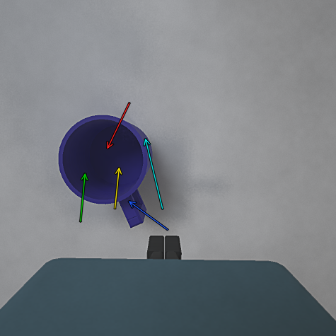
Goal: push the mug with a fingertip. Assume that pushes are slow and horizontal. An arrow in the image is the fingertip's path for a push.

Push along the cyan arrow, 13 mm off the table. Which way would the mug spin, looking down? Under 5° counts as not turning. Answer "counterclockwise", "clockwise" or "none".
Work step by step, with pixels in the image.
The push goes from [162, 208] to [145, 139].
In the image, it goes mostly up.
The center of mass is at [116, 162]. Projected to the push's height, it's at [120, 160].
The push's line passes right of the center of mass.
Pushing up, right of the center of mass, turns it counterclockwise.
Answer: counterclockwise
